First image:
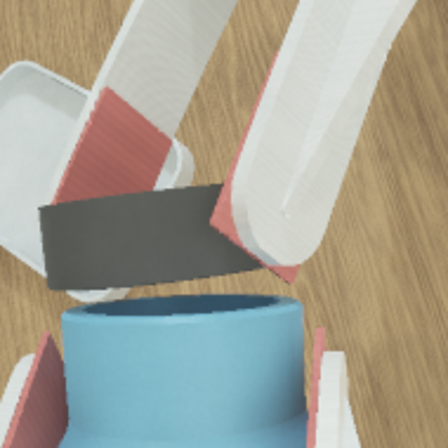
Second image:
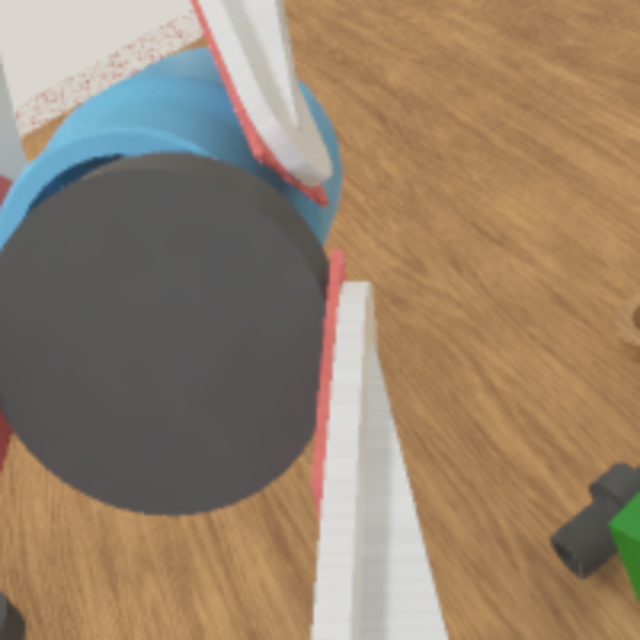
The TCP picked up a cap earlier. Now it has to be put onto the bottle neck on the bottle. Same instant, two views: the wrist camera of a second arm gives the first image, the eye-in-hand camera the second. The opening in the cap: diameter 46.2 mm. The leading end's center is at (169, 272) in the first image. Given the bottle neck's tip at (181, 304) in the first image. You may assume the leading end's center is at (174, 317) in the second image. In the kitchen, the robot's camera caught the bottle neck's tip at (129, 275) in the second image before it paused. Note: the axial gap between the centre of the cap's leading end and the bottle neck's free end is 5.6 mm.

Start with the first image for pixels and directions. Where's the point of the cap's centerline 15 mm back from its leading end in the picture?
(161, 196)
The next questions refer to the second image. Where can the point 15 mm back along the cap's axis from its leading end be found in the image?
(152, 349)
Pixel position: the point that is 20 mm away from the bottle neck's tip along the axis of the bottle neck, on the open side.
(89, 322)
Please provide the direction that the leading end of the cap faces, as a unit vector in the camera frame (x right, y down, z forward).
[-0.01, -0.23, 0.97]
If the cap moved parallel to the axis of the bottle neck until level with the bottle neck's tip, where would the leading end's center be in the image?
(183, 304)
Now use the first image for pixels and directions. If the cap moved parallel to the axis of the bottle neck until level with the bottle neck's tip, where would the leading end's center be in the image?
(170, 300)
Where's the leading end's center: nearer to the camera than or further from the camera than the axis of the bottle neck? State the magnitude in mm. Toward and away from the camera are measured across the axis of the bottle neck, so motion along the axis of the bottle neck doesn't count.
Further, 9.1 mm
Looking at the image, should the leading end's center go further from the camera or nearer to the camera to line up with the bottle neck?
Nearer
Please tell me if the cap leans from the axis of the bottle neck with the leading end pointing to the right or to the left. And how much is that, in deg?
Right, 4°
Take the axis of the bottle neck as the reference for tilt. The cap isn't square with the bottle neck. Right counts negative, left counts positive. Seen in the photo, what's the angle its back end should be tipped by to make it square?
-4°
